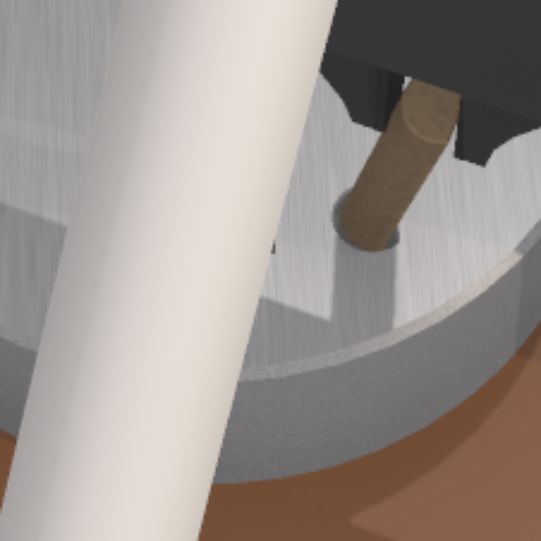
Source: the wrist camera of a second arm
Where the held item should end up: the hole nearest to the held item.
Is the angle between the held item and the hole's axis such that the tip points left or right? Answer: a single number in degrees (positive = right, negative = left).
-7.8
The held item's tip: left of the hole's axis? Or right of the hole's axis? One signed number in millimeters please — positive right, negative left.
0.2
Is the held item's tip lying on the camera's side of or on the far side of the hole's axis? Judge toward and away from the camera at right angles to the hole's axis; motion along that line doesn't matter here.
Camera's side
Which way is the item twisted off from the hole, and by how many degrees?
Clockwise, 25.3°
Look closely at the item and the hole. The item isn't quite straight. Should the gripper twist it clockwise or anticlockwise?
anticlockwise
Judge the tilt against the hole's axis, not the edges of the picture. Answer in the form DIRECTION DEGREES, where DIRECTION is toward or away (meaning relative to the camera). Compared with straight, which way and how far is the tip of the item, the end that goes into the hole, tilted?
away 15.0
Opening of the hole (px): (371, 217)
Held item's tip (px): (373, 219)
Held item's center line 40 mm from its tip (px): (427, 127)
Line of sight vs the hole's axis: 31.0°
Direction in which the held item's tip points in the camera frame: [-0.10, 0.17, 0.98]
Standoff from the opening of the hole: 3.0 mm
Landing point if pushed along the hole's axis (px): (372, 231)
